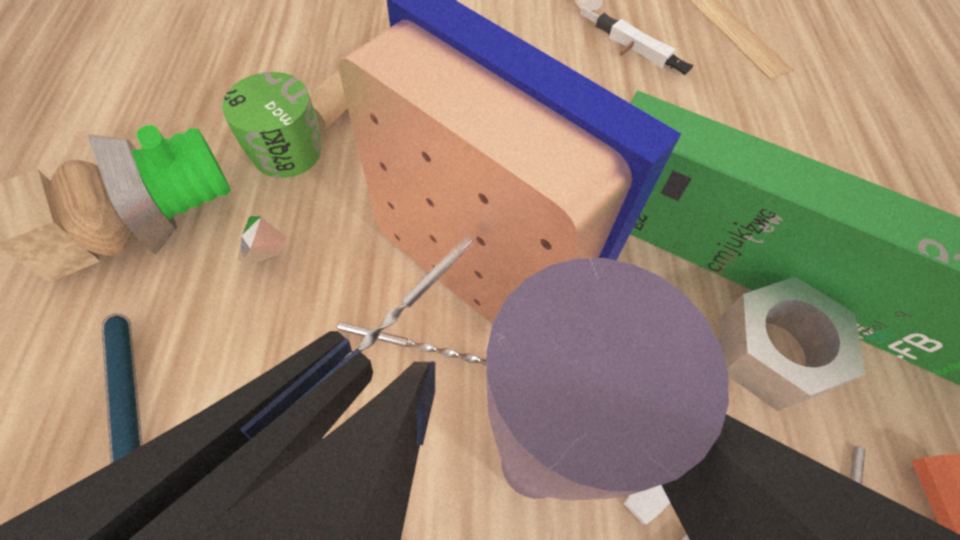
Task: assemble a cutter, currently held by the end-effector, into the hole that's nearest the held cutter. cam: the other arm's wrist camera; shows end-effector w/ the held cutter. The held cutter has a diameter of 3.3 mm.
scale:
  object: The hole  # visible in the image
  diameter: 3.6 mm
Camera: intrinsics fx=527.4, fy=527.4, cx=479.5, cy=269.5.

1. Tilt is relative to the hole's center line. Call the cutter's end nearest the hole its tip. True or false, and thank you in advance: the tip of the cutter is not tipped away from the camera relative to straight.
True
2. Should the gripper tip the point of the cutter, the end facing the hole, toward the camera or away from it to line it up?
Away from it
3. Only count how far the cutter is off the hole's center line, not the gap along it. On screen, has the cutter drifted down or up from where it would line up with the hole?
Up
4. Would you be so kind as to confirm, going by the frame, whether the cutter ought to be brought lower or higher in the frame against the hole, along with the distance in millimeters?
Lower, 3 mm
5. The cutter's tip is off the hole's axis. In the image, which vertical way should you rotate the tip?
Down
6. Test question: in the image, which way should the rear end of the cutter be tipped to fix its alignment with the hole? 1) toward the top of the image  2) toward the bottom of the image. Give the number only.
1
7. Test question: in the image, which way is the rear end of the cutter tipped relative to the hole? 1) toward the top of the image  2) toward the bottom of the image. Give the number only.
2
